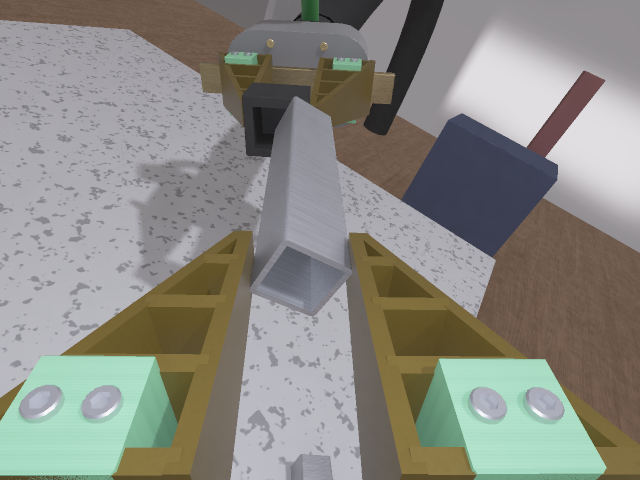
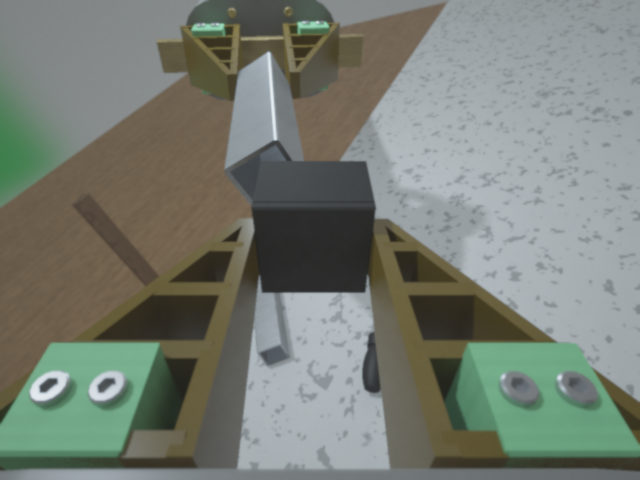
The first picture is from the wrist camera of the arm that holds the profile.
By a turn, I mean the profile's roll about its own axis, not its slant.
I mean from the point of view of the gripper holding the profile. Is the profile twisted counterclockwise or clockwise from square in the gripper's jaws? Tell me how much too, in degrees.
Clockwise, 29°
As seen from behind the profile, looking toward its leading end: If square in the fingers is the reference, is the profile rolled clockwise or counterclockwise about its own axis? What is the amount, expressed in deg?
Clockwise, 29°
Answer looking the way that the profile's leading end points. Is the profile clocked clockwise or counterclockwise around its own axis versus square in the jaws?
Clockwise
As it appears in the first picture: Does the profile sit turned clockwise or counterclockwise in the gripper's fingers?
Clockwise
